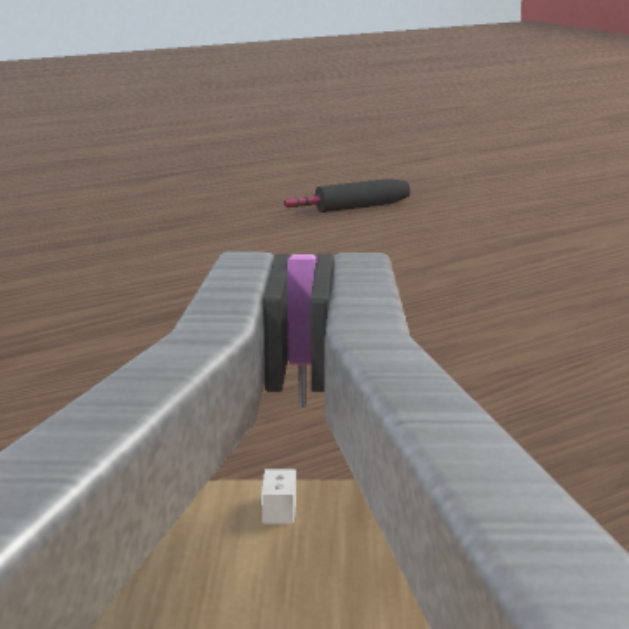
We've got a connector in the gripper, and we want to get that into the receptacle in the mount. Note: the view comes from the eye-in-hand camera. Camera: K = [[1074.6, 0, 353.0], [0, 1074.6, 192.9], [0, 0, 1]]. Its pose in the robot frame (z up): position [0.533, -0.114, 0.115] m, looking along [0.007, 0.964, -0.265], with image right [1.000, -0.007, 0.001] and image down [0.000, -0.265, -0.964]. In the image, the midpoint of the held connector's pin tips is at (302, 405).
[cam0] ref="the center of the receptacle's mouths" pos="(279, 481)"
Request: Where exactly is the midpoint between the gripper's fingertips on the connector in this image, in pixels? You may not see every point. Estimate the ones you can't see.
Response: (304, 295)
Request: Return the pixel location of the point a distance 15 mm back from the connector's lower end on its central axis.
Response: (302, 297)
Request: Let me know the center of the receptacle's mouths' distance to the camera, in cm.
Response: 15.6 cm
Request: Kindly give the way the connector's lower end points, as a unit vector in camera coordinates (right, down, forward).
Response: [0.00, 1.00, 0.01]
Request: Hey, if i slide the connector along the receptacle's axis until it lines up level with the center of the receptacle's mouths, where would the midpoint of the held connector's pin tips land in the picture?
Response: (303, 475)
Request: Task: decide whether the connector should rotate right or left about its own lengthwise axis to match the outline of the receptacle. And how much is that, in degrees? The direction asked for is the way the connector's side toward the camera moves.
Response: Can't tell exactly from this view: somewhere between 25 deg left and 6 deg right. I'd look again from closer, or from another side.
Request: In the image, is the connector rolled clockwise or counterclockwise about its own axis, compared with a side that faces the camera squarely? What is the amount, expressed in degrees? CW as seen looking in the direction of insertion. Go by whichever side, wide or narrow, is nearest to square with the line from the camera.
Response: Unclear from this view: somewhere between 29 deg clockwise and 2 deg counterclockwise. A closer look or another angle would help.
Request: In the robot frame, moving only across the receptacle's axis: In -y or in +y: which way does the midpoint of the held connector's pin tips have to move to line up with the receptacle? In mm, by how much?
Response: 2 mm -y
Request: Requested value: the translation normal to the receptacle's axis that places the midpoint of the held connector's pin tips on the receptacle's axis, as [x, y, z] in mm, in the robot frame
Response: [-3.4, -1.7, 0.0]
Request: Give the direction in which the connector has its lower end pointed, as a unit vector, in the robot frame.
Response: [0.00, -0.26, -0.97]
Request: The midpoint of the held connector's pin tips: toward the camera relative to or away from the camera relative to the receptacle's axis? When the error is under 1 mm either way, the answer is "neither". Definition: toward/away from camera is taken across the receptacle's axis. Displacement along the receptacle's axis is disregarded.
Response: Away
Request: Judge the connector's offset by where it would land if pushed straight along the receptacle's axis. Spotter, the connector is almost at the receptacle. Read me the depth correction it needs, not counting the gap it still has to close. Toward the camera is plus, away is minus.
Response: +1 mm
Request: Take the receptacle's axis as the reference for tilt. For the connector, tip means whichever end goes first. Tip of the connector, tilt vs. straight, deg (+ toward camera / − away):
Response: 15°
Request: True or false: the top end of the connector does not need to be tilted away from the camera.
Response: True
